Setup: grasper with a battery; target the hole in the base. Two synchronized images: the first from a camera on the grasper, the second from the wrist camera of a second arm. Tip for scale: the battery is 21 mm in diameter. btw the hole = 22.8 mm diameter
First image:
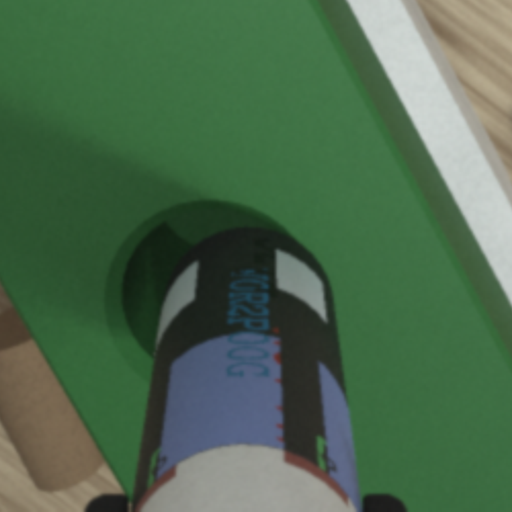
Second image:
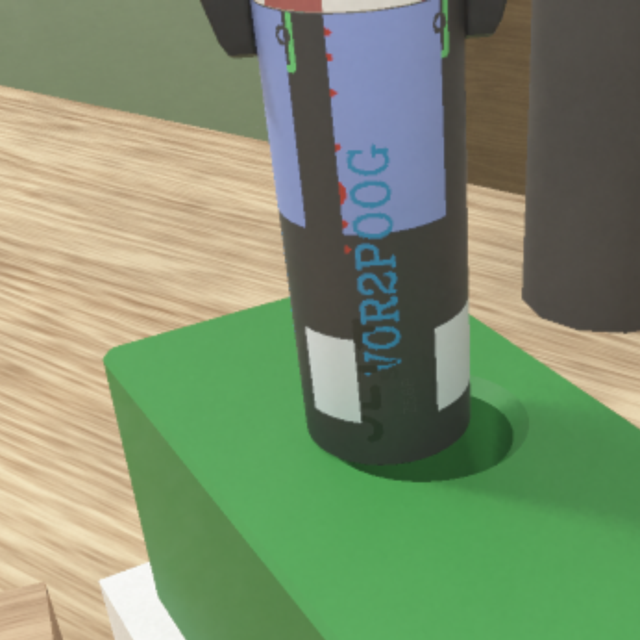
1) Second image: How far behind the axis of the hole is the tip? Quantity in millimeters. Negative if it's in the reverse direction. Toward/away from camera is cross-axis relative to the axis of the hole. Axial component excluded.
0
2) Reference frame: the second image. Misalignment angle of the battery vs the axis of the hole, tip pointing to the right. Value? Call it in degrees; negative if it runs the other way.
1
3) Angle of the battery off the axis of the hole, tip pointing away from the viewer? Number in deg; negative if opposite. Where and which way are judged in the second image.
1
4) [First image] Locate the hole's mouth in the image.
(211, 302)
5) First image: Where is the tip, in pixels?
(248, 307)
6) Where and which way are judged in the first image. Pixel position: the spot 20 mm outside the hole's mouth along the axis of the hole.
(201, 384)
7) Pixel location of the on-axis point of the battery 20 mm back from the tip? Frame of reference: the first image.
(247, 386)
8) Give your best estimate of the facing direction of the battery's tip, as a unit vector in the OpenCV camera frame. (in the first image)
[0.01, -0.13, 0.99]
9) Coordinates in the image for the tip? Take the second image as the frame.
(388, 419)
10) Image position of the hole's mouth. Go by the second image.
(424, 422)
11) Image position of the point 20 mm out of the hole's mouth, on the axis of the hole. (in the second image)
(421, 274)
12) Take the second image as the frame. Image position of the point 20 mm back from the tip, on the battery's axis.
(377, 273)
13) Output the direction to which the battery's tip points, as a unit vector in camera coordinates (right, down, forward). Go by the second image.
[0.06, 0.76, 0.65]
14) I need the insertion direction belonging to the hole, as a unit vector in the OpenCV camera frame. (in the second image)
[0.04, 0.78, 0.63]
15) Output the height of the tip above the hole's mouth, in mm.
0
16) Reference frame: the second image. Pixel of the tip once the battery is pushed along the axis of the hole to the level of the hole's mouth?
(388, 422)
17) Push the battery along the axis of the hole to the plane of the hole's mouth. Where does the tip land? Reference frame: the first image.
(248, 305)
